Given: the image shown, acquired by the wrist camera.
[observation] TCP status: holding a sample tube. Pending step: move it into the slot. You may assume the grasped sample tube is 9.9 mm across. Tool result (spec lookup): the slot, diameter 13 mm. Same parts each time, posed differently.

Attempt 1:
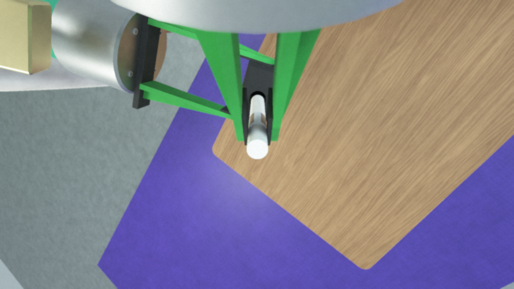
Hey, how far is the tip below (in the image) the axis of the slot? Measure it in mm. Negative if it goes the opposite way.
0.0

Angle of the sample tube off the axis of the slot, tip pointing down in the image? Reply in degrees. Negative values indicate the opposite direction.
0.0

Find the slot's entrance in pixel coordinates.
[257, 99]

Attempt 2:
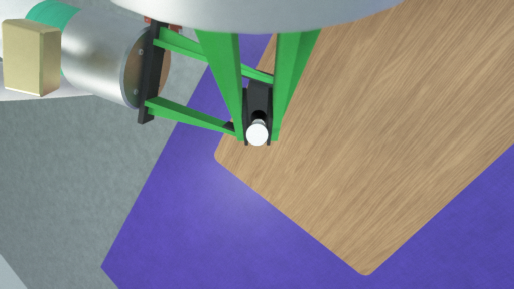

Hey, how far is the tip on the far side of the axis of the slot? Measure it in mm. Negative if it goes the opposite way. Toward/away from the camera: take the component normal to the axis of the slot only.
+3.1

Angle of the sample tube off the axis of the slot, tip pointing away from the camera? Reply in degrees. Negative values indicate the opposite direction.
+16.7

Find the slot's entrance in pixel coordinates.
[258, 117]

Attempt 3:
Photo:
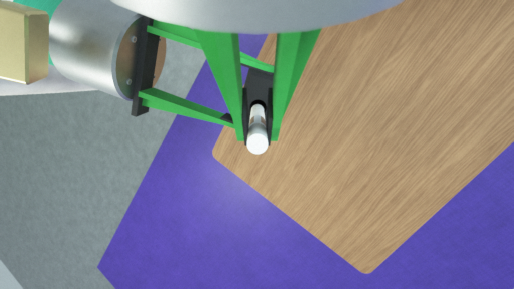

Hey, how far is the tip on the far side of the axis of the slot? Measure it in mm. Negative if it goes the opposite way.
+1.8

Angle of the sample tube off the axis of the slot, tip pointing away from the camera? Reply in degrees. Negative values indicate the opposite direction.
+6.4

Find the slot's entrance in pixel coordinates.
[258, 107]

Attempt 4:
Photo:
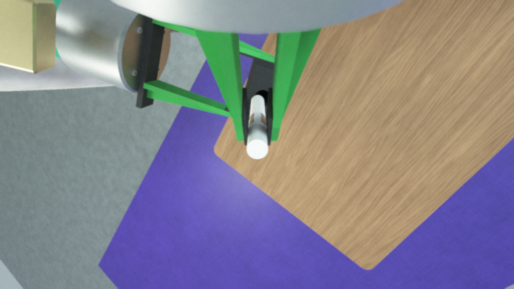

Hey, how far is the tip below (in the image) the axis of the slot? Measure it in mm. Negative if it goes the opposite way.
+1.1

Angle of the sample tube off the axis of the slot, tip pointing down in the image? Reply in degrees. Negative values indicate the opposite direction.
0.0

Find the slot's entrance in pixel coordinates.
[262, 98]

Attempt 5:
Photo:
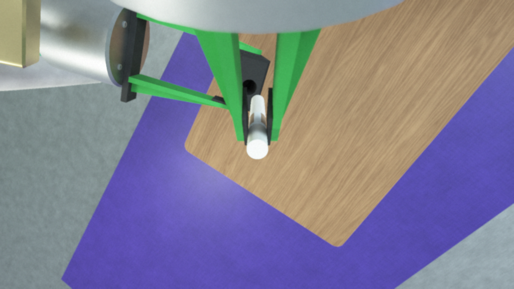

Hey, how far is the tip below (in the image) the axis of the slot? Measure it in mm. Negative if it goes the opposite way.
+4.8

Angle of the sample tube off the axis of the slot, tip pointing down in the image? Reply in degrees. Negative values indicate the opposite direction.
+0.4

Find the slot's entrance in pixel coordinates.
[249, 87]

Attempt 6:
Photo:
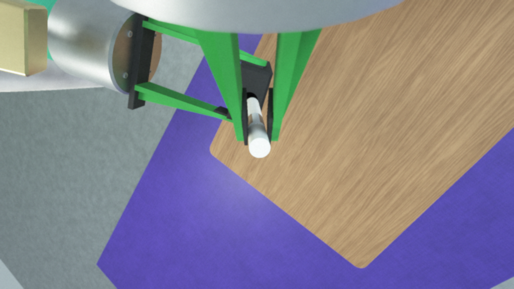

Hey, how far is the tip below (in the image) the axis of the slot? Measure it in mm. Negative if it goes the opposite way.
0.0

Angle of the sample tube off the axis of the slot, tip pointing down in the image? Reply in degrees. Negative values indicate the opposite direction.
+1.7

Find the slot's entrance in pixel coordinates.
[249, 100]
